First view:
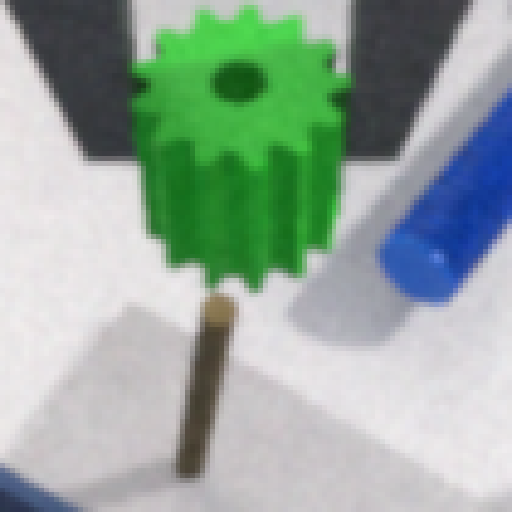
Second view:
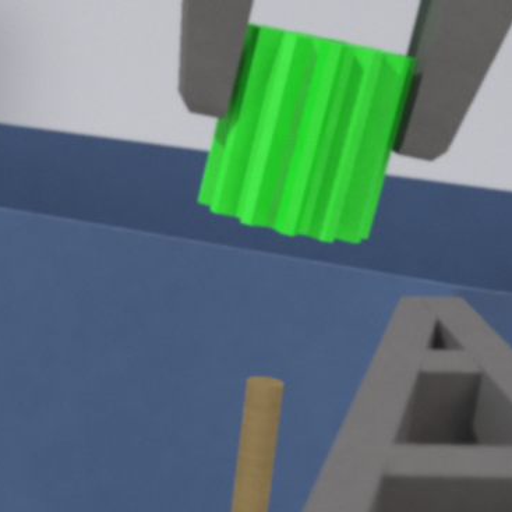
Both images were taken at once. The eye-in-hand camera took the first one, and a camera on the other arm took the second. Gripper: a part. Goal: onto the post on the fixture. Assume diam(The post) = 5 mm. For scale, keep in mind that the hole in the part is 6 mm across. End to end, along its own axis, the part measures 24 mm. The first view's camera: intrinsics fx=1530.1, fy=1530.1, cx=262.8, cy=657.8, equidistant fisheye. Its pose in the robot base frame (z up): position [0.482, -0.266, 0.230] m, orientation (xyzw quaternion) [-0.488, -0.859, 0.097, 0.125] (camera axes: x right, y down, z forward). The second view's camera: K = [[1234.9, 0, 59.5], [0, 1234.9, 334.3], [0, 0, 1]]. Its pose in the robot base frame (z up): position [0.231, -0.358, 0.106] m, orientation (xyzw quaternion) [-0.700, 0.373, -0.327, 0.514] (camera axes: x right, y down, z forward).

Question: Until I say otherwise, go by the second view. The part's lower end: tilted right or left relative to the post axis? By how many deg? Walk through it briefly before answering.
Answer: Lower end at (282, 217)
20 mm back along its center line: (320, 68)
If it were straight, that would be at (300, 65)
The difference has a component of 19.6 px right
At about 7.85 px/mm, that's 19.6 / 7.85 = 2.5 mm
Its top leans asin(2.5 / 20) = 7° that way, so its lower end points left
Answer: Left, 7°
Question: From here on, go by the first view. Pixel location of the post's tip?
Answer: (219, 308)
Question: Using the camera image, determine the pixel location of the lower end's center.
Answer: (242, 212)
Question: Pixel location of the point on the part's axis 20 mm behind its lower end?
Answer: (240, 104)
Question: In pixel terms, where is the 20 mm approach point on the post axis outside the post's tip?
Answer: (235, 225)
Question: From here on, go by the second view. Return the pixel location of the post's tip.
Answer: (265, 381)
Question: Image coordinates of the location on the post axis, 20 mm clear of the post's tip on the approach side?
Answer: (283, 239)
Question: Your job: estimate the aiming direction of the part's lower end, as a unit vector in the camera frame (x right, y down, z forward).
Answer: [-0.19, 0.94, 0.29]
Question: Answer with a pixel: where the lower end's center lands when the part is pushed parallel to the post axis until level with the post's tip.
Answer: (261, 381)
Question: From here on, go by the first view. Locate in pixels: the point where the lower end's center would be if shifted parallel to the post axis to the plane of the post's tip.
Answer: (223, 309)
